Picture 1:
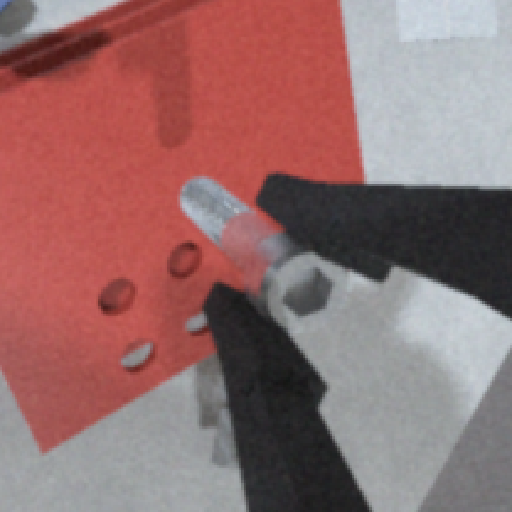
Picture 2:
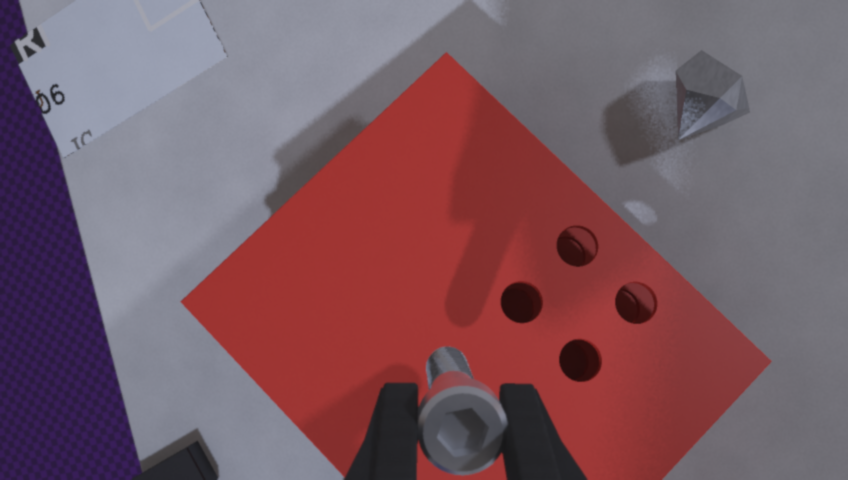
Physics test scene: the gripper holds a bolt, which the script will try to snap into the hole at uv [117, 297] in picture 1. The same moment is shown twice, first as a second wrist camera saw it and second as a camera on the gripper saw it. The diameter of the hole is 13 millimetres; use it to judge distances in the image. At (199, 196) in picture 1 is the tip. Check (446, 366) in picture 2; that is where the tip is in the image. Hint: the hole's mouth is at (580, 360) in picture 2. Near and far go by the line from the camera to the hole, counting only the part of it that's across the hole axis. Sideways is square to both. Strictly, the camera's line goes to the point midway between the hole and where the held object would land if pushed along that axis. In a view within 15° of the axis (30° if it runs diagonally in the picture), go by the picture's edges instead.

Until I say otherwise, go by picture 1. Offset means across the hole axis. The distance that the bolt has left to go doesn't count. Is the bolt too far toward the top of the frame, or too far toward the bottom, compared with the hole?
Too far toward the top
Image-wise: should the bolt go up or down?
Down
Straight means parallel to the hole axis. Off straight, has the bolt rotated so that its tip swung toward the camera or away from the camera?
Away from the camera
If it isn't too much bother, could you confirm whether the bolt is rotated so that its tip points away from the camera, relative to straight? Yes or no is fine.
Yes
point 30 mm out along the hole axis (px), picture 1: (166, 351)
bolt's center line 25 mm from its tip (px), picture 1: (234, 227)
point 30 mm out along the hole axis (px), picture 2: (602, 358)
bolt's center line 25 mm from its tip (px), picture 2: (452, 388)
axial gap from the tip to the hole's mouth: 17.3 mm
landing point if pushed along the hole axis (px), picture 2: (445, 367)
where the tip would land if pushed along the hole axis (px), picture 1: (168, 176)
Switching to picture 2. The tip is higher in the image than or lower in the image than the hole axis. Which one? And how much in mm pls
2.0 mm lower
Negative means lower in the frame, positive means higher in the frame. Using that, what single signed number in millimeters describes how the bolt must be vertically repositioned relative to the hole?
+2.0 mm
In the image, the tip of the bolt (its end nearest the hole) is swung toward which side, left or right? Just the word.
left
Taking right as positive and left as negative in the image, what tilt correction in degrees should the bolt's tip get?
2°
